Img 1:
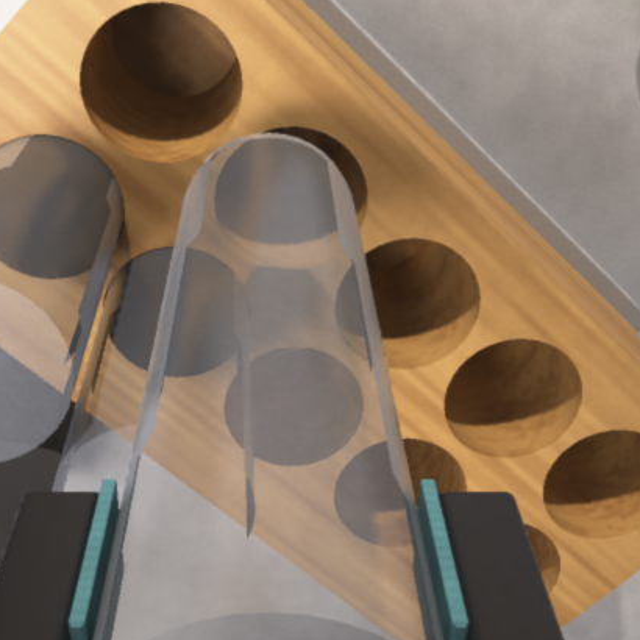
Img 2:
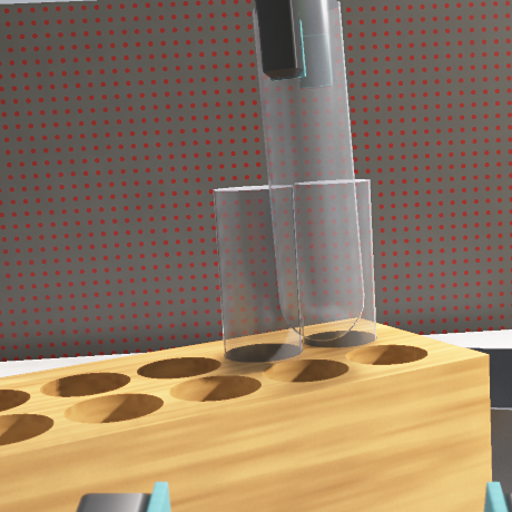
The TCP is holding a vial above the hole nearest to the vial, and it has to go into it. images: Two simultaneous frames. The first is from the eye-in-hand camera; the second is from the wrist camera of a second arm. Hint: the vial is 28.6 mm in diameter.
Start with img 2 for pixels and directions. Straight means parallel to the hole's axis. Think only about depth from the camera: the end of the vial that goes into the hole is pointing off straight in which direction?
Toward the camera
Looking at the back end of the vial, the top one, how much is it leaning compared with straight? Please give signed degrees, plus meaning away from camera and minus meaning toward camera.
+2.7°
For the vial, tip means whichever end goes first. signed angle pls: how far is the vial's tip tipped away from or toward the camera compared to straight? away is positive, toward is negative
-2.7°
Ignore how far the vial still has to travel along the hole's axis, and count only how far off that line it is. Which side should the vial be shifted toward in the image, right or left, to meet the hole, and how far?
Left, 7.2 mm
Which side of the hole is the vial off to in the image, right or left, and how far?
Right, 7.2 mm
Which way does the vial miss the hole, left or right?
right
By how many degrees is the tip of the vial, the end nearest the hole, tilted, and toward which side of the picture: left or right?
2.1° to the right
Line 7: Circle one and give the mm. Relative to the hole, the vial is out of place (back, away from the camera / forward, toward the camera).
Back, away from the camera, 2.6 mm
